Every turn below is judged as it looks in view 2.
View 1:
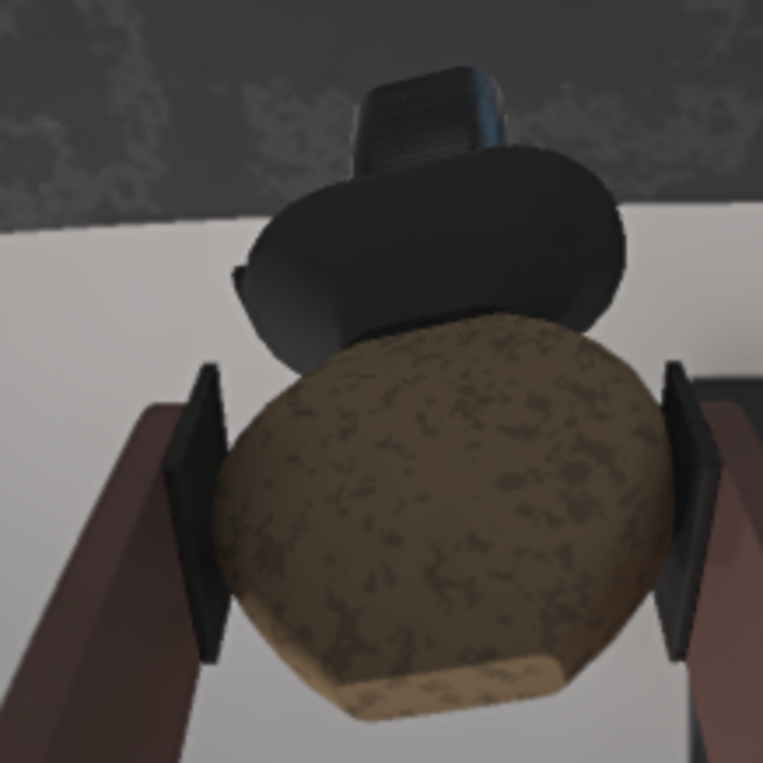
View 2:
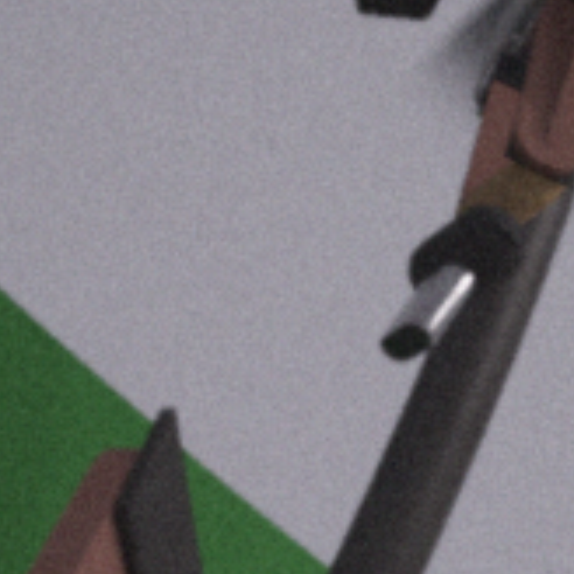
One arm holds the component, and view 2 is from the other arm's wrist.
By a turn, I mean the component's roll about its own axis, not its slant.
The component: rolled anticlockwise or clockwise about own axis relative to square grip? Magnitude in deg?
14° clockwise
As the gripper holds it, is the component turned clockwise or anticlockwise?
clockwise
